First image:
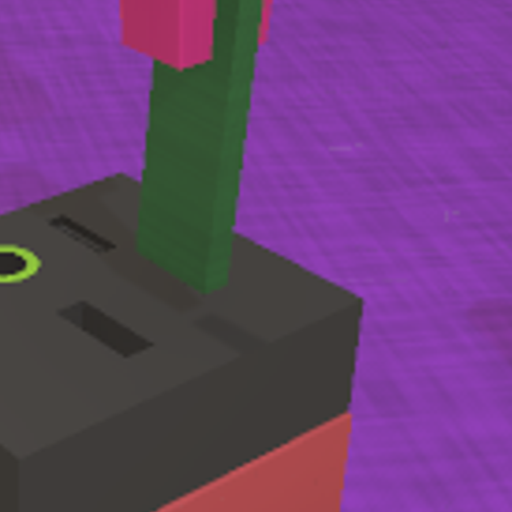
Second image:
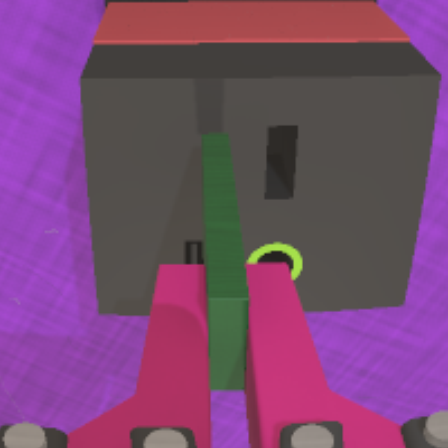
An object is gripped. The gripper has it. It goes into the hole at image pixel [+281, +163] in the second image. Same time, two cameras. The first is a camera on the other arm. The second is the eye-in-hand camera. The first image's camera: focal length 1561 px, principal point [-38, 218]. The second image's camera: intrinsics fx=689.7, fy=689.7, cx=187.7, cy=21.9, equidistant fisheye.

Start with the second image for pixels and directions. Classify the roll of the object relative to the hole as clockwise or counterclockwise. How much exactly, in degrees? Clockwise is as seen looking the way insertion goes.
0°

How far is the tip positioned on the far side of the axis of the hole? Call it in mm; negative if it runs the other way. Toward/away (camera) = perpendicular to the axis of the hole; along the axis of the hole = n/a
-5.1

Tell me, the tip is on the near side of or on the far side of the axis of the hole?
near side

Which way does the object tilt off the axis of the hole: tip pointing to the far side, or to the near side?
far side

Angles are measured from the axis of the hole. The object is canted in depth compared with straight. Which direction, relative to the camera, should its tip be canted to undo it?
Toward the camera

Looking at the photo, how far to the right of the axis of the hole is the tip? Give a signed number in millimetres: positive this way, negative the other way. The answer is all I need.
-14.3
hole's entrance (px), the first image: [103, 328]
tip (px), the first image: [180, 268]
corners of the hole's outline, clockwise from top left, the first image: [54, 312], [83, 300], [154, 345], [125, 358]
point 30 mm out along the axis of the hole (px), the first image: [110, 170]
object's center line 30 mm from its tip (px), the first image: [197, 111]
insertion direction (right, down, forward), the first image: [0.00, 0.89, 0.46]
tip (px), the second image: [214, 171]
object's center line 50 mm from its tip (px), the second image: [225, 320]
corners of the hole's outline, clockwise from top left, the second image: [267, 126], [298, 125], [293, 198], [264, 199]
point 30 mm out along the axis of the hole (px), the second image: [300, 239]
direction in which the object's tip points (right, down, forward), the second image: [0.00, -0.24, 0.97]
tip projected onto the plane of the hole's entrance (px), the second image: [213, 154]
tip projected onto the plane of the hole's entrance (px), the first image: [177, 307]

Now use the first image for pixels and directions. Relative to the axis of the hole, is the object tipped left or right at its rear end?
right
